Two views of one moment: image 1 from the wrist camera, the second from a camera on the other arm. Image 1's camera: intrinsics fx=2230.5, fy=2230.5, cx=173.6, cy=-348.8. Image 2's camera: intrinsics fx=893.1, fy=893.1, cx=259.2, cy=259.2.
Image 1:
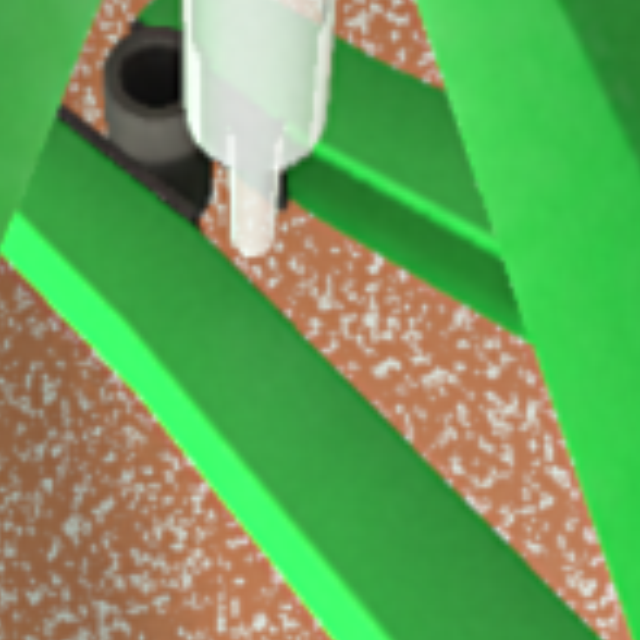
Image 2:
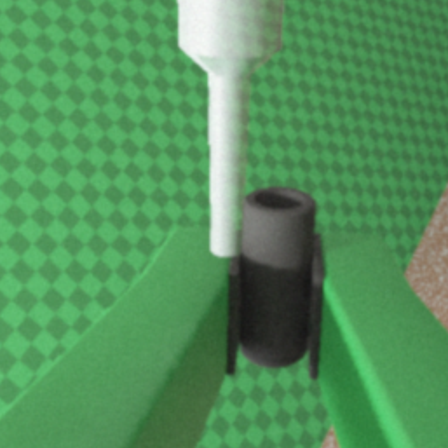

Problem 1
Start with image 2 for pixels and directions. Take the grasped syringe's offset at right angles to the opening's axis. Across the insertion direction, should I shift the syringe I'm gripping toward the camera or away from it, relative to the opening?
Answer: I should shift it away from the camera.

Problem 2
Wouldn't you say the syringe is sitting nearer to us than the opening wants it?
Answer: Yes
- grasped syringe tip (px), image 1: (252, 236)
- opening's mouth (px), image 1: (157, 72)
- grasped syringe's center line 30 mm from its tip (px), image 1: (257, 73)
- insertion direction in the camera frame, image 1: [0.02, 0.62, 0.79]
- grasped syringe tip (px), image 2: (227, 249)
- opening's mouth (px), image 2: (279, 199)
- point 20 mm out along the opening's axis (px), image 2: (286, 53)
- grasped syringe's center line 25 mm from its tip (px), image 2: (230, 41)
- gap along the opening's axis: 0 mm
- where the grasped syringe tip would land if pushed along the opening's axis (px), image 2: (227, 251)
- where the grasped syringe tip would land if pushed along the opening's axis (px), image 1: (252, 237)

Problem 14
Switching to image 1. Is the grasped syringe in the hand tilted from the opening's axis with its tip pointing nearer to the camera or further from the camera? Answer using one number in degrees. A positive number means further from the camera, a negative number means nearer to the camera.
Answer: 0
